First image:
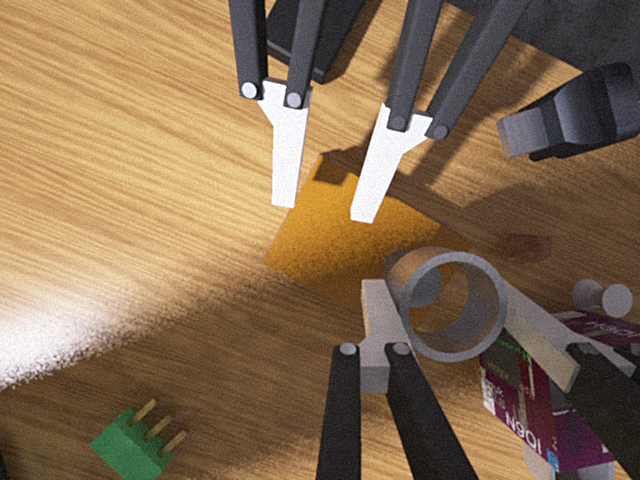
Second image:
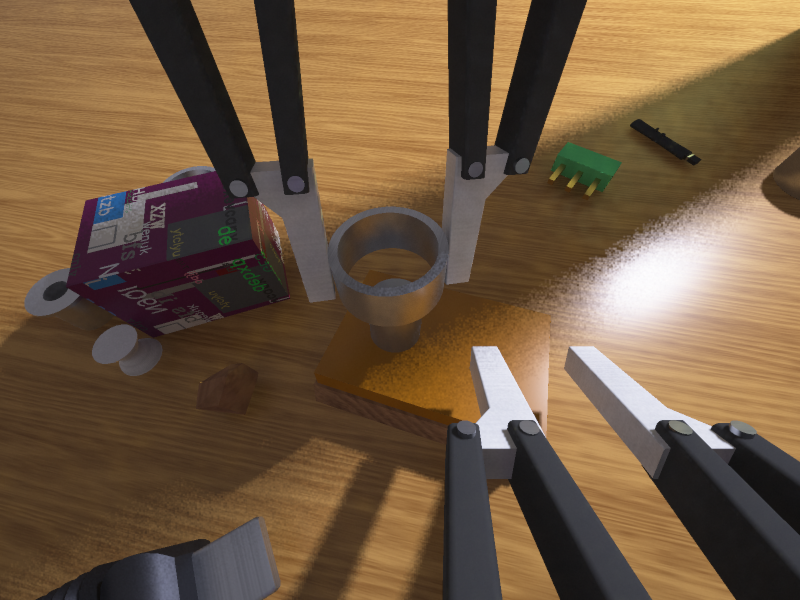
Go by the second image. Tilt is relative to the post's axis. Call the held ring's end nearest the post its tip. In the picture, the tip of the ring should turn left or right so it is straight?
left
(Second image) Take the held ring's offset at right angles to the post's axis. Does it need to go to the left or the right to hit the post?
right
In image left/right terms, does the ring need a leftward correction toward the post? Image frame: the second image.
No
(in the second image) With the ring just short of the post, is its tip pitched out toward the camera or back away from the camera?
Back away from the camera
